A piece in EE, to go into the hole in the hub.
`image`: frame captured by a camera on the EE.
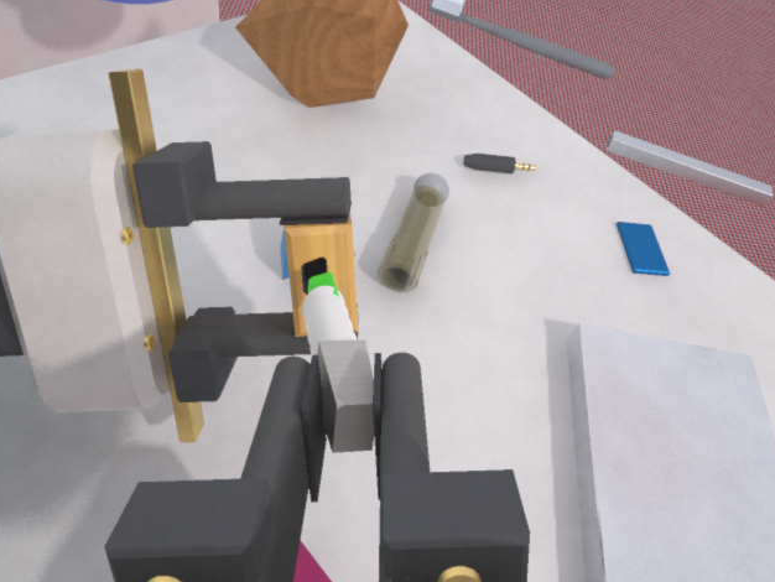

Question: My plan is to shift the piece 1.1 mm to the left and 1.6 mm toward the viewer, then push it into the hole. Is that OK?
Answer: No. That move goes the wrong way. Swing the piece's rear end 7 degrees to the left and 5 degrees toward the viewer, pivoting on its leading end. Roll it 8 degrees anticlockwise, as seen from its rear end. Move the piece 1.1 mm to the left and 1.6 mm away from the viewer. Then guide it straight in.
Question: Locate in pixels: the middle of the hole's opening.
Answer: (315, 278)
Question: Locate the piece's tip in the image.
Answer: (318, 288)
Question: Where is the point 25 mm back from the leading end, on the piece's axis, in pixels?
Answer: (331, 336)
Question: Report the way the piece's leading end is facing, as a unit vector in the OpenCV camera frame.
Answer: [-0.22, -0.46, 0.86]
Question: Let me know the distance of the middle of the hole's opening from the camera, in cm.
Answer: 18.7 cm
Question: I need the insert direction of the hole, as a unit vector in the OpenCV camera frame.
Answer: [-0.10, -0.38, 0.92]
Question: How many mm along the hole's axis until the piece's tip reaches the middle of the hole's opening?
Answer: 11.3 mm
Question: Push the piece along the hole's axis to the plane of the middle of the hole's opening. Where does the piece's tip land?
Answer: (318, 273)
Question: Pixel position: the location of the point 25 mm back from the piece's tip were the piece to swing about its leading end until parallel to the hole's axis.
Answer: (318, 328)
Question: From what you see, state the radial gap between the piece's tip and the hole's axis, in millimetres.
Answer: 1.9
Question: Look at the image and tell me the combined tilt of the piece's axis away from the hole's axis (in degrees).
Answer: 9
